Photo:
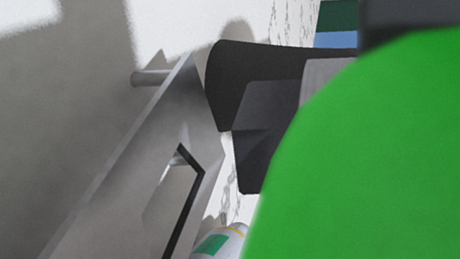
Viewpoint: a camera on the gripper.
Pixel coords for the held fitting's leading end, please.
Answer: (245, 128)
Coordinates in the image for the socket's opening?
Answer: (174, 199)
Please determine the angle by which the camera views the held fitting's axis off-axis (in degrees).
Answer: 74°
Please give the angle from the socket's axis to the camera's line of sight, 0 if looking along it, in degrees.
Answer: 64°
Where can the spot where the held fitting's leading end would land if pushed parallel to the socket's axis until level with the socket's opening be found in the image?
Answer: (179, 130)
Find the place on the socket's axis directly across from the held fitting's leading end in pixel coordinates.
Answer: (243, 197)
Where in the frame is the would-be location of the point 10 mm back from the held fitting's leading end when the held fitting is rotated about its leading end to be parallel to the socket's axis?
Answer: (280, 126)
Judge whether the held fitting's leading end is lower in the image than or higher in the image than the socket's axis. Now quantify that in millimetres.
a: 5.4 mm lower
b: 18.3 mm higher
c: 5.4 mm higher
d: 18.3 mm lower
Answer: b
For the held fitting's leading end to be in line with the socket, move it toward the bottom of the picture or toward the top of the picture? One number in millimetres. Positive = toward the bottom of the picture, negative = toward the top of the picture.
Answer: 18.3
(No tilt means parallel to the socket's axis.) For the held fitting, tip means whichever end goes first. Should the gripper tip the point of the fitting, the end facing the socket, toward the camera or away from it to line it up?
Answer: Away from it
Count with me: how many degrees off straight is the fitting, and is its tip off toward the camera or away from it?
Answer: 2 degrees, toward the camera.
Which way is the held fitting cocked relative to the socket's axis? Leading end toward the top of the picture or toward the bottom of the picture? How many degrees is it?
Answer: 0°
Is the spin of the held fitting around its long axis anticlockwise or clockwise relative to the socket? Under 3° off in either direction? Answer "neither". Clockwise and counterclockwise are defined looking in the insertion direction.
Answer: neither
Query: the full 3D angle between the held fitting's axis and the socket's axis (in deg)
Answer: 2°
